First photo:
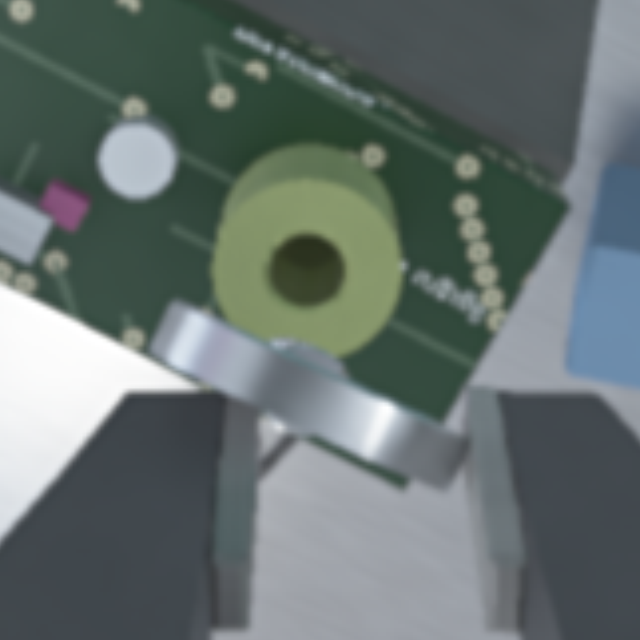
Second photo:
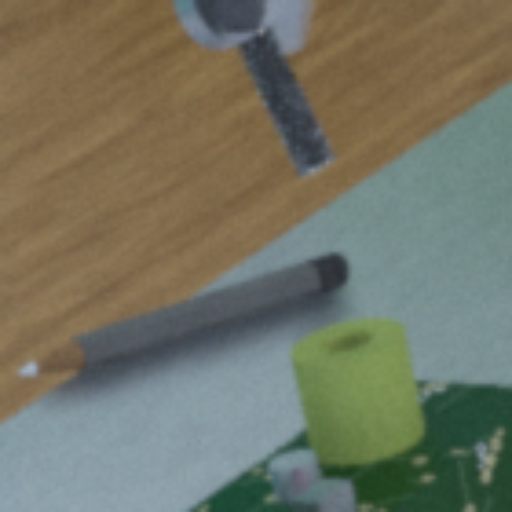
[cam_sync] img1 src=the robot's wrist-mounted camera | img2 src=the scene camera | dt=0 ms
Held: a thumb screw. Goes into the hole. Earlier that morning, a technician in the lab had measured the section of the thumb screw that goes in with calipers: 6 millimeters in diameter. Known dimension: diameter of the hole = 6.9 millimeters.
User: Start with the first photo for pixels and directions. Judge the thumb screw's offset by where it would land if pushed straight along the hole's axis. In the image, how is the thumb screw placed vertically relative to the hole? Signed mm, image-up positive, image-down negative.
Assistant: -1.2 mm
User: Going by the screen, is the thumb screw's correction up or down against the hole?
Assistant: The correction is up on the screen.
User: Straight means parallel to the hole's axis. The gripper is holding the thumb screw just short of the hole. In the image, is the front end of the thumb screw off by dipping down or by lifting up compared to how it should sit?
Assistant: down
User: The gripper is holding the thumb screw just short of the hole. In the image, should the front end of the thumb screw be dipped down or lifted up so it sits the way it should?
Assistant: up
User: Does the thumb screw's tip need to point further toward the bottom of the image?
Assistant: No
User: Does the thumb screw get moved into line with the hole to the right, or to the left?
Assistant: right
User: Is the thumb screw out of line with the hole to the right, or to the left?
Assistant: left
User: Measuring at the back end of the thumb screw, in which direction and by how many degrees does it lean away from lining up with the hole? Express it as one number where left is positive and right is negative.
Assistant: -5°
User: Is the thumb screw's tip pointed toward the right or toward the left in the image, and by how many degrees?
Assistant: Toward the left, 5°
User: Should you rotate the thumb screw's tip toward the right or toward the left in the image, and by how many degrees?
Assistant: Toward the right, 5°
